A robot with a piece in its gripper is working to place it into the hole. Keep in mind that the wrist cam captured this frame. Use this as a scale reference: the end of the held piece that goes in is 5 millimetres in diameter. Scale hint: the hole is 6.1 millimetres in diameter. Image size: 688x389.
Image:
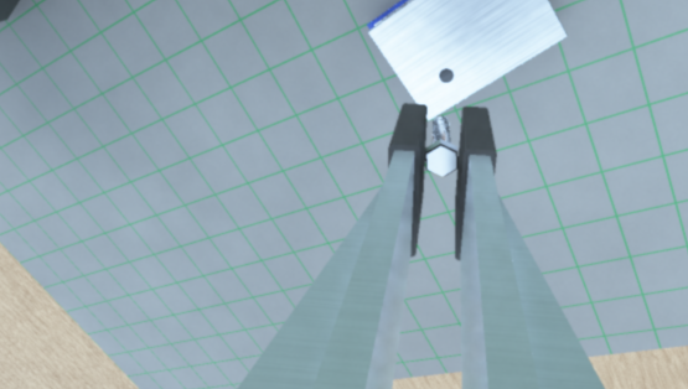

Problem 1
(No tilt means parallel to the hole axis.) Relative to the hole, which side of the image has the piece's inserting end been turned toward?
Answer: Left

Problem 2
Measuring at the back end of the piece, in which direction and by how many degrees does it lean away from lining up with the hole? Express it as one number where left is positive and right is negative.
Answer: -2°
